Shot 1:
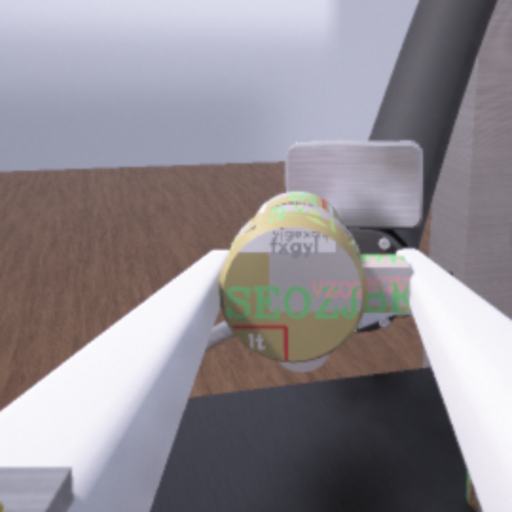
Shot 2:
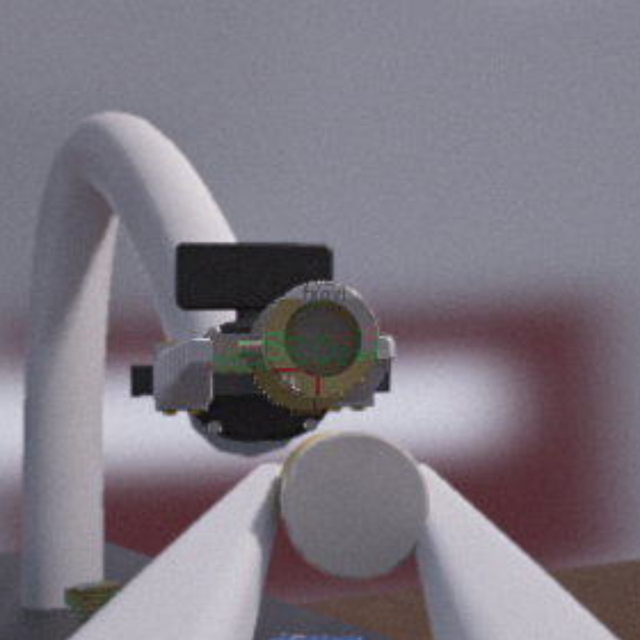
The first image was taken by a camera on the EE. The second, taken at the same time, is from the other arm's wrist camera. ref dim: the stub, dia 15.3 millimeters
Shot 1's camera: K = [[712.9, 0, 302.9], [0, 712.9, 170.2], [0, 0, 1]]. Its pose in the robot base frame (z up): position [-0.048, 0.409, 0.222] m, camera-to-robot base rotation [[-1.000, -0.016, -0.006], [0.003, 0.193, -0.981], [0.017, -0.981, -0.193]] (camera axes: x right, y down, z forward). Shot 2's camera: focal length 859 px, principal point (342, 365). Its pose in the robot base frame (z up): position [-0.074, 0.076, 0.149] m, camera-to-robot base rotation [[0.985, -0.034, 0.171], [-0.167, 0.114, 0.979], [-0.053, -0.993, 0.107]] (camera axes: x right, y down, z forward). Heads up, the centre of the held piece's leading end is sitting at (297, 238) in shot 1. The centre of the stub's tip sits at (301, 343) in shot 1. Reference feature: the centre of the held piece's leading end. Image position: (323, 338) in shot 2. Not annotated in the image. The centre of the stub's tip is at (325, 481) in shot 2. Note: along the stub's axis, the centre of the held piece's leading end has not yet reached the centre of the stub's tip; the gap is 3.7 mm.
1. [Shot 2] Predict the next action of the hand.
Tilt the held piece's tail end 3 degrees right, pivoting on its leading end. Move the held piece 28.1 mm down in the image. Then push it straight on.
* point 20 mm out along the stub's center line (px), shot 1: (295, 378)
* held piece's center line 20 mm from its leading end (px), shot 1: (295, 261)
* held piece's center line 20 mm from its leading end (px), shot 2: (311, 347)
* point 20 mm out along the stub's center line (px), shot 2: (317, 475)
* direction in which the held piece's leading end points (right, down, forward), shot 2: [0.15, -0.07, -0.99]
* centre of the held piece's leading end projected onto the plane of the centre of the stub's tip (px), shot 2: (324, 336)
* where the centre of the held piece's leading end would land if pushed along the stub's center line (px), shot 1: (298, 234)
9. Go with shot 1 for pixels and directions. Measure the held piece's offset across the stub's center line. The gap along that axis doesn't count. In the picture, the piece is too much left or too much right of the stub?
Too much left
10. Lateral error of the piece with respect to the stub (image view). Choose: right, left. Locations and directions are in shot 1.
Left
